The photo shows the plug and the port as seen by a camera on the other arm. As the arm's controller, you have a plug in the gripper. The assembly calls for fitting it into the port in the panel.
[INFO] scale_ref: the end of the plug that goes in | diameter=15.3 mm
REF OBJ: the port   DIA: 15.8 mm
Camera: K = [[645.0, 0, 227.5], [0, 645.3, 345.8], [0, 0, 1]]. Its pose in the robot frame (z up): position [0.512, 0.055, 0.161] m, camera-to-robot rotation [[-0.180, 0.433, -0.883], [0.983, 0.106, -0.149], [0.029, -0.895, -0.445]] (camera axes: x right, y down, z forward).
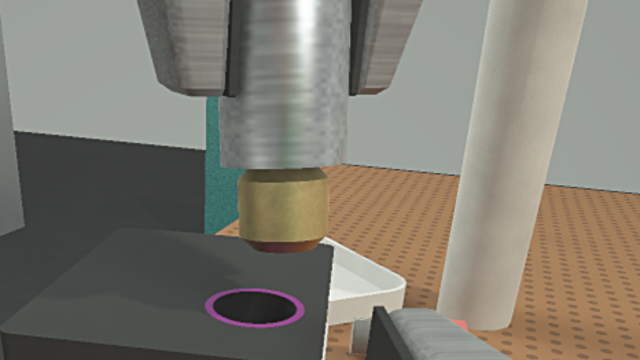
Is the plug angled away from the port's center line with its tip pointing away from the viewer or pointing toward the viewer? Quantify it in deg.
7° toward

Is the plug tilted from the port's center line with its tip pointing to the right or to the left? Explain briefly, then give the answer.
Tip at [283, 247]
30 mm back along its center line: [282, 59]
If it were straight, that would be at [296, 58]
The difference has a component of 13.5 px to the left
At about 6.42 px/mm, that's 13.5 / 6.42 = 2.1 mm
Its top leans asin(2.1 / 30) = 4° that way, so its tip points to the right
Answer: right

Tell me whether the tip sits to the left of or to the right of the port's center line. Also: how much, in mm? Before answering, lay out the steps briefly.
Tip at [283, 247], port at [254, 306]
Gap along the axis ≈ 12.6 mm
Pushed straight in, it lands at [278, 313]
Its miss has a component of 24.5 px to the right
Scale that way ≈ 5.42 px/mm
Offset = 24.5 / 5.42 = 4.5 mm
Answer: 4.5 mm right

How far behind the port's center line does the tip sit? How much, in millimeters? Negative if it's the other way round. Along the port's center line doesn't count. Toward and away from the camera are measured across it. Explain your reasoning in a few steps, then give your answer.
Tip at [283, 247], port at [254, 306]
Gap along the axis ≈ 12.6 mm
Pushed straight in, it lands at [278, 313]
Its miss has a component of 5.3 px toward the viewer
Scale that way ≈ 2.13 px/mm
Offset = 5.3 / 2.13 = 2.5 mm
Answer: -2.5

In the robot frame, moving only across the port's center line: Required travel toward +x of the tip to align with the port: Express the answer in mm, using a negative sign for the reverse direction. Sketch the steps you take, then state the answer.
Move to the right ≈ -4.5 mm, along [-0.10, 0.99, 0.00]
Move away from the viewer ≈ 2.5 mm, along [-0.99, -0.10, 0.00]
x: -4.5 × -0.1 + 2.5 × -0.99 = -2.0 mm
Answer: -2.0

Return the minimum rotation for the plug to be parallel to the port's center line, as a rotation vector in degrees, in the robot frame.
[-5, 6, 0]

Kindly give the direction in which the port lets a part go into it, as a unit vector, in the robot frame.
[0.00, 0.00, -1.00]
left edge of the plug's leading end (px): [252, 247]
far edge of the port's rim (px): [256, 291]
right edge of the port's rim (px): [297, 309]
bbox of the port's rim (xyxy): [212, 291, 297, 324]
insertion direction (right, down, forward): [-0.03, 0.90, 0.45]
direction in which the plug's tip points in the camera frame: [0.03, 0.94, 0.33]
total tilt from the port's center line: 8°
